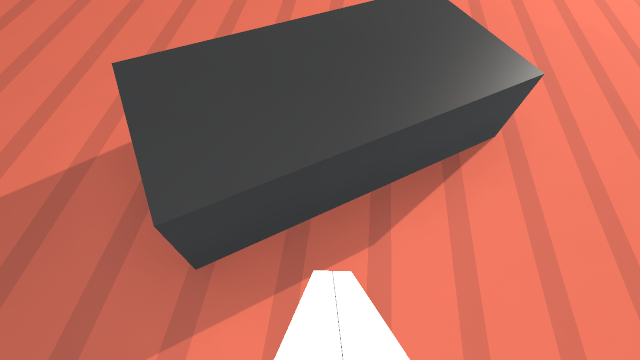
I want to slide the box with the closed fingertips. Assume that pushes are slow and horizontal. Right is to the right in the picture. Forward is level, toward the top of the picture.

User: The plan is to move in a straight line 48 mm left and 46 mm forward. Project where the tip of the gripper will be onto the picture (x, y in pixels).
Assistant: (225, 176)

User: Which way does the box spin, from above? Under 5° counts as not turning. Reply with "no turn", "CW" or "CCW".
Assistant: CW
